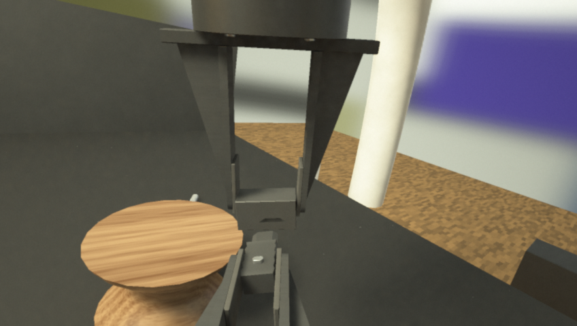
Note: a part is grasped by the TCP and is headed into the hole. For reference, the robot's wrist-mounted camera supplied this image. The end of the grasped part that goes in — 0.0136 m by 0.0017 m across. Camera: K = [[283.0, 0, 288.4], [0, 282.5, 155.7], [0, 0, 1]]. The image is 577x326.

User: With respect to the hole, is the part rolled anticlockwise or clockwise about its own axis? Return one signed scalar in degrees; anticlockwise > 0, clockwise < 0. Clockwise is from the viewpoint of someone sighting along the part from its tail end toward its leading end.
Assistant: 5
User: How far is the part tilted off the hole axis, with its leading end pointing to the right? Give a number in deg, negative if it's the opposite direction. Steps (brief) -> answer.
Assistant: Leading end at (265, 232)
30 mm back along its center line: (259, 273)
If it were straight, that would be at (259, 273)
The difference has a component of 0.0 px to the left
At about 2.29 px/mm, that's 0.0 / 2.29 = 0.0 mm
Its tail end leans asin(0.0 / 30) = 0° that way
So: 0
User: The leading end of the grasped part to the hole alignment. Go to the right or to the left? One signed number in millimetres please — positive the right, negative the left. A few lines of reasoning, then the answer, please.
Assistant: Leading end at (265, 232), hole at (272, 220)
Gap along the axis ≈ 12.5 mm
Pushed straight in, it lands at (267, 220)
Its miss has a component of 5.4 px to the left
Scale that way ≈ 1.73 px/mm
Offset = 5.4 / 1.73 = 3.1 mm
So: 3.1
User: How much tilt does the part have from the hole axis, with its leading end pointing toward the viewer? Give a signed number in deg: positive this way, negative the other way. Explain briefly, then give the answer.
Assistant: If it were straight, the part would be seen about 35° from end-on
It's seen about 35° from end-on
Its tail end leans 35 - 35 = 0°
So: 0
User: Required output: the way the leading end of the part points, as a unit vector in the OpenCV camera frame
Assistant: [0.00, -0.34, 0.94]
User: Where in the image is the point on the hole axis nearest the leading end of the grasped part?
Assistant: (271, 232)
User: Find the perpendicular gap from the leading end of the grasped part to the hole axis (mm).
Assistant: 3.1 mm
